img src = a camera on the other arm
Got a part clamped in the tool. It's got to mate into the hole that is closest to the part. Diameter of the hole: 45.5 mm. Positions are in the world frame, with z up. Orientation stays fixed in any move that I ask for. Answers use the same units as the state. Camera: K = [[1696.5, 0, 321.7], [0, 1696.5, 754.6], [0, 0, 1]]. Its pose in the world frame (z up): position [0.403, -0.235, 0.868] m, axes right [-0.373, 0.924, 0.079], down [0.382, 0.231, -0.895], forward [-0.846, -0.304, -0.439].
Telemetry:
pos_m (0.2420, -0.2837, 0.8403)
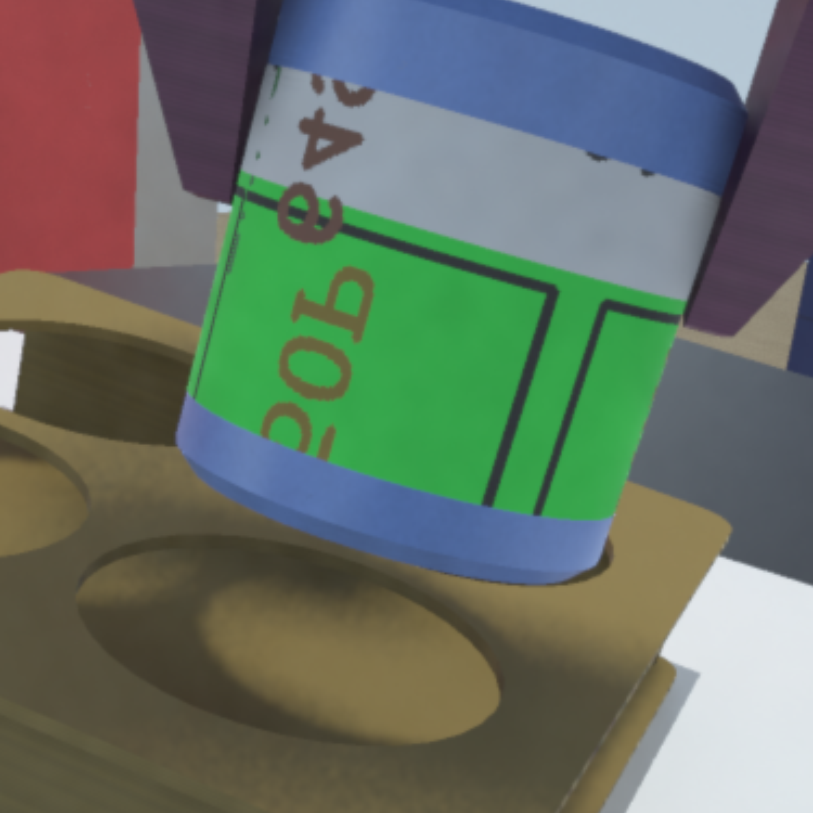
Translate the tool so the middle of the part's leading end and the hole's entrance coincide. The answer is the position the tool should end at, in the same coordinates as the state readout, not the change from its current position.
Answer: (0.2452, -0.2912, 0.8271)
